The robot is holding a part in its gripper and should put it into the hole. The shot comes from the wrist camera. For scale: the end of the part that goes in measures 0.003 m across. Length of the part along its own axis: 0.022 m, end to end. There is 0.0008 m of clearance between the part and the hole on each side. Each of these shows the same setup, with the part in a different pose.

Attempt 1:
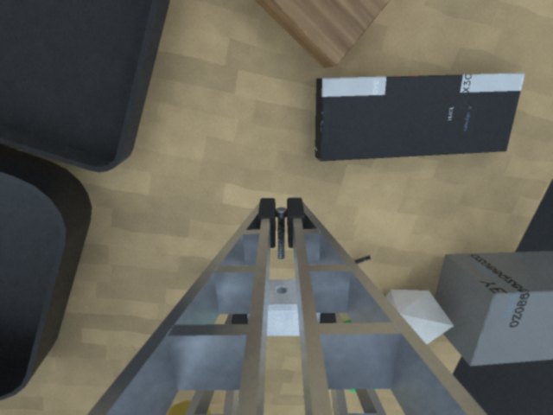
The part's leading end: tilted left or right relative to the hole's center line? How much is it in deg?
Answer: 1° left
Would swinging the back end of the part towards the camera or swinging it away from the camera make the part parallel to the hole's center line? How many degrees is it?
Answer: 1° away
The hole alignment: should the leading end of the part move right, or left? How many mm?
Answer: 0.1 mm left

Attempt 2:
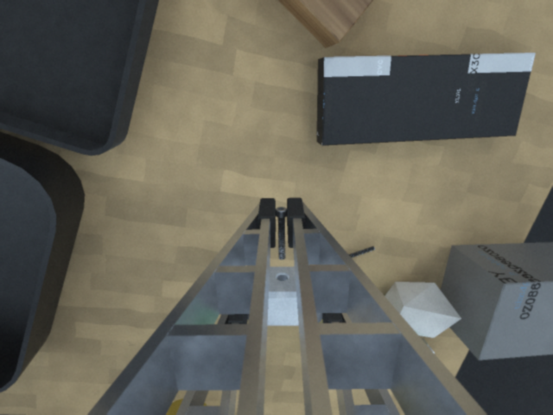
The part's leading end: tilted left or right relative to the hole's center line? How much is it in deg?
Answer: 0°
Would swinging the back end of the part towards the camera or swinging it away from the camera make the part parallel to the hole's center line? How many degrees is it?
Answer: 0°
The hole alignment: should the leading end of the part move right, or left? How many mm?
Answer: 0.0 mm

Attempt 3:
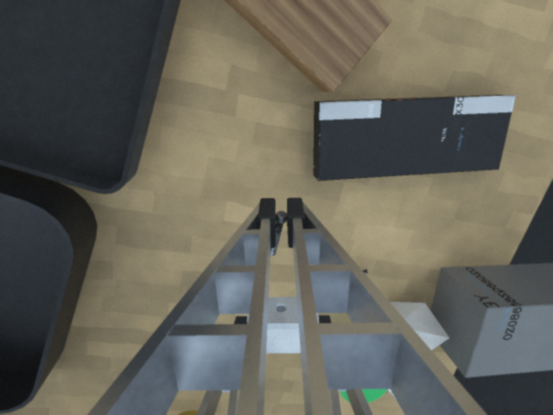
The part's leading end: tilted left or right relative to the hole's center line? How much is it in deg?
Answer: 11° left
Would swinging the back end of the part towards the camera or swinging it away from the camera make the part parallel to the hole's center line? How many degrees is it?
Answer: 15° away
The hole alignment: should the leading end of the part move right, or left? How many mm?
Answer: 3.2 mm right
